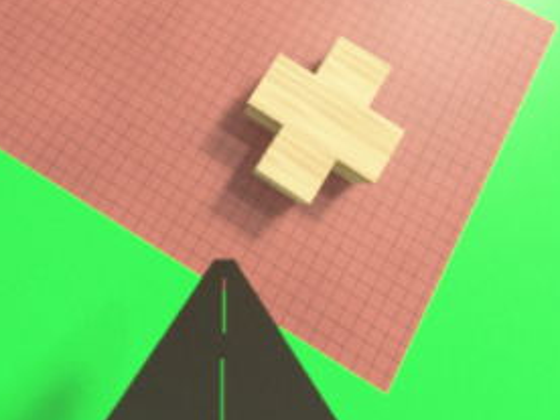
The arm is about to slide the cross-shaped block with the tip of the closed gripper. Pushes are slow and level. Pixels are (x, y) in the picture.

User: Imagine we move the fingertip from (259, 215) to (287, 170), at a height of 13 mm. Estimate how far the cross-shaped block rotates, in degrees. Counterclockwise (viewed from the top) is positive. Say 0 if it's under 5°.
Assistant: 0
